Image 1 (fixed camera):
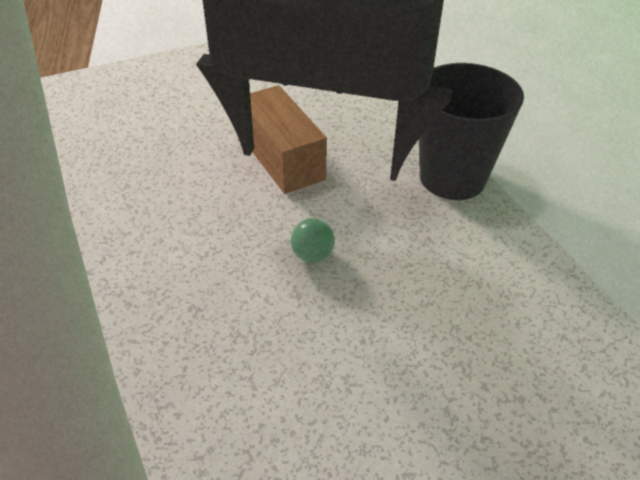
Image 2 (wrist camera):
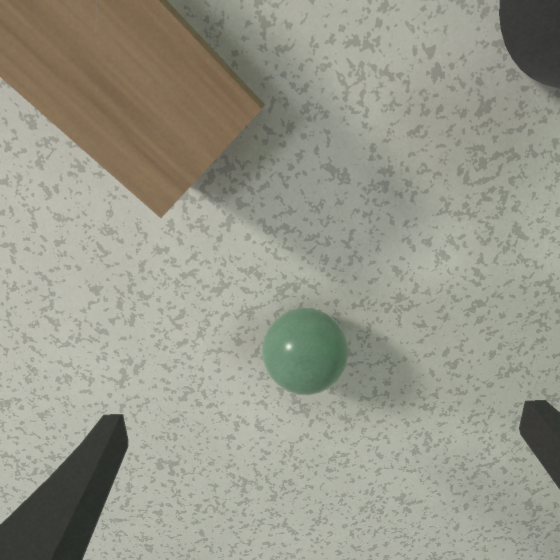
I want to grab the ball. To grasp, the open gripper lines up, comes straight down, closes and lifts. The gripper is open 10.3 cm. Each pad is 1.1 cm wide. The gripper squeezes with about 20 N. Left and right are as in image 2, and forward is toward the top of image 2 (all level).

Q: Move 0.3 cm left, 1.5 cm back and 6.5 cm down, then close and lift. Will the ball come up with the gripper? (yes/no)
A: yes
